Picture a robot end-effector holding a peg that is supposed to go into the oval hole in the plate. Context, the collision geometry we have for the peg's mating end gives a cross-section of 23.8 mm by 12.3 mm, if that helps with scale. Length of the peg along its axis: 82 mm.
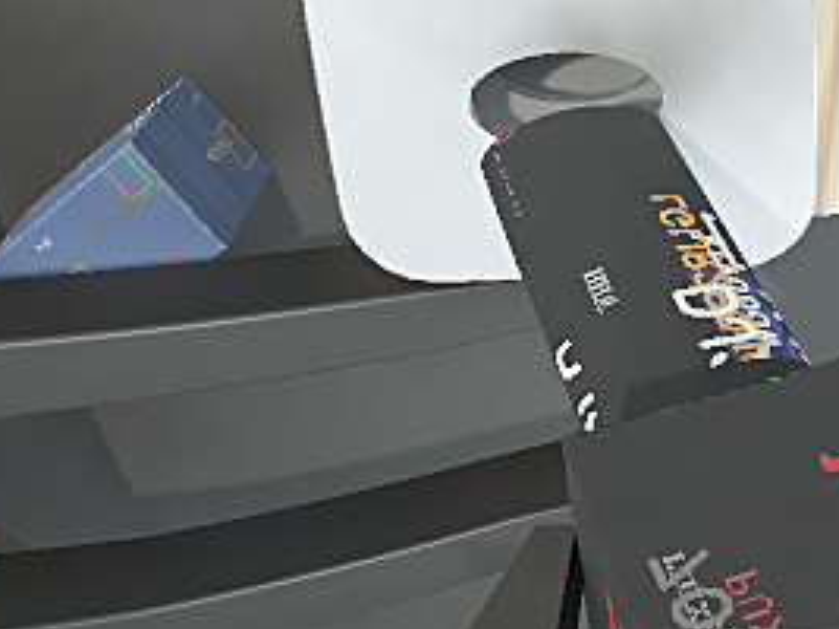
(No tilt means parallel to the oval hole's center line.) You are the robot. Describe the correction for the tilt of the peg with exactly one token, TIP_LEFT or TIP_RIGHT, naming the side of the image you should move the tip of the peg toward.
TIP_RIGHT

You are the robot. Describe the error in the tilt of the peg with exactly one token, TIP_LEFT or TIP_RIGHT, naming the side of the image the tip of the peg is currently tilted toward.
TIP_LEFT

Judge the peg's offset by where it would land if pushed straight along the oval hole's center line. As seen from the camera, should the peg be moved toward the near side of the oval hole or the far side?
near

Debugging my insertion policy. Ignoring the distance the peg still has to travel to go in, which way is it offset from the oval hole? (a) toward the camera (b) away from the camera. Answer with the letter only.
b

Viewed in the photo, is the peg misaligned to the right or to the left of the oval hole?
Right

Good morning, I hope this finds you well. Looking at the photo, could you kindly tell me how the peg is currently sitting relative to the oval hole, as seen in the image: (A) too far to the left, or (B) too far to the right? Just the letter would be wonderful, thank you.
B

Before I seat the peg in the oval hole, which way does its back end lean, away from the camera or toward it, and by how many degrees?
Away from the camera, by 7 degrees.

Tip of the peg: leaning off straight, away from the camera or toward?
Toward

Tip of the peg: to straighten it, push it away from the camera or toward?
Away
